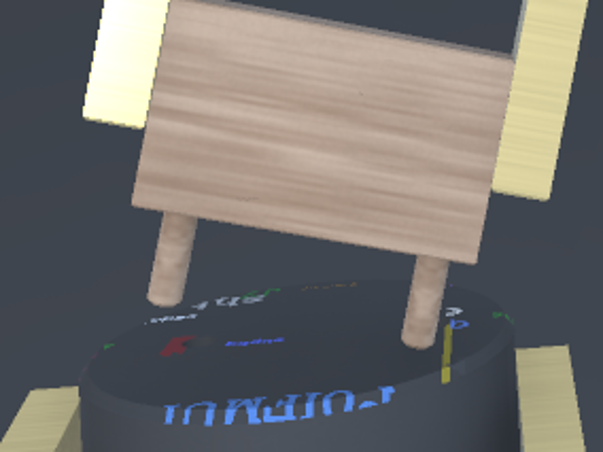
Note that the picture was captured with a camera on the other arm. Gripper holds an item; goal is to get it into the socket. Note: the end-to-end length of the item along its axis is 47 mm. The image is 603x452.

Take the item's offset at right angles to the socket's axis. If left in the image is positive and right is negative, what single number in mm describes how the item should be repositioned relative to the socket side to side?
-4 mm
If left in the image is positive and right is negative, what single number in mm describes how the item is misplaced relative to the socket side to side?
+4 mm
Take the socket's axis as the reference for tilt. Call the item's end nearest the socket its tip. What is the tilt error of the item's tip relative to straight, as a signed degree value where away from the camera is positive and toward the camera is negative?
+4°
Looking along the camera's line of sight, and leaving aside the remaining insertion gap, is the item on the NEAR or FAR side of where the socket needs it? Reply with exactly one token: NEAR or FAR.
NEAR
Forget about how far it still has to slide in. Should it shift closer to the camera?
No
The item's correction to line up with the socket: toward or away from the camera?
Away
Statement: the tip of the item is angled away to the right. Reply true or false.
false
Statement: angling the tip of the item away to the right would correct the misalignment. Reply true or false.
true
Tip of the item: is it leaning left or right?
Left.
